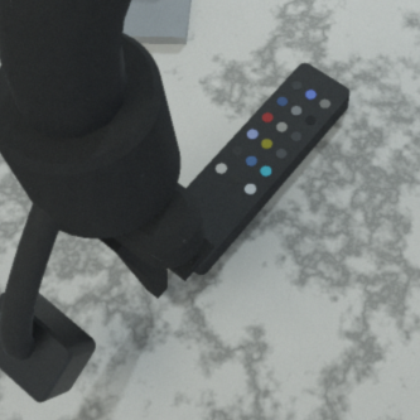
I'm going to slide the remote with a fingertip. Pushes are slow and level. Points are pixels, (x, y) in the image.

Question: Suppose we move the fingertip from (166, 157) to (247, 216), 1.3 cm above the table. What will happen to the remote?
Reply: It slides, and turns counterclockwise by about 30° (seen from above).
